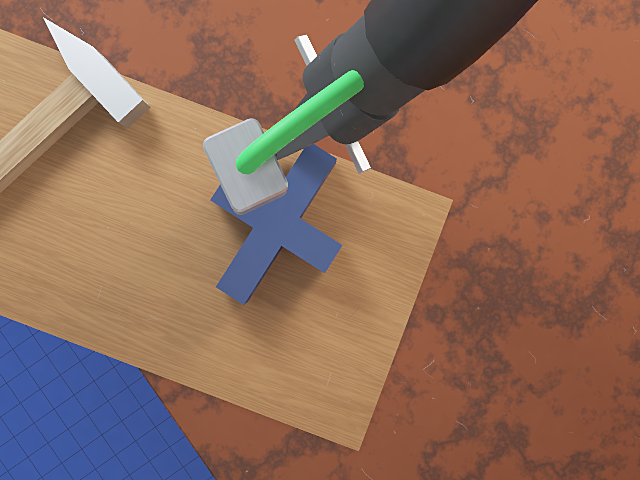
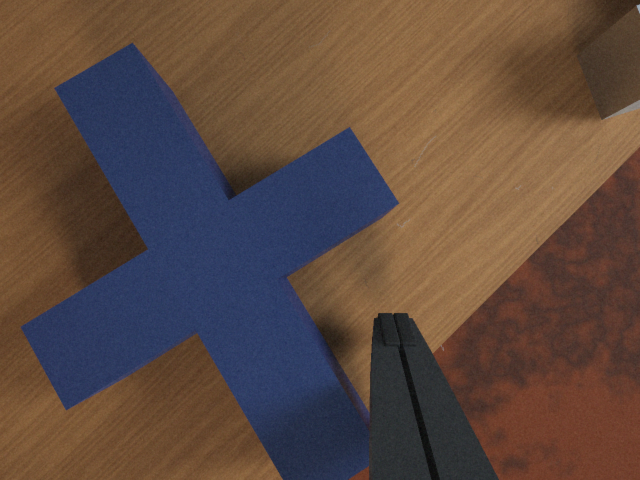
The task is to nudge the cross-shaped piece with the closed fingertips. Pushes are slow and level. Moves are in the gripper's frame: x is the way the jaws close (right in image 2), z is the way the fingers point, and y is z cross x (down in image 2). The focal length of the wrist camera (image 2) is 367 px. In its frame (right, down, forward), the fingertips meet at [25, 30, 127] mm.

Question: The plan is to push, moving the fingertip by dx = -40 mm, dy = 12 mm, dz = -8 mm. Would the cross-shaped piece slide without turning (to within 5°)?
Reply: No
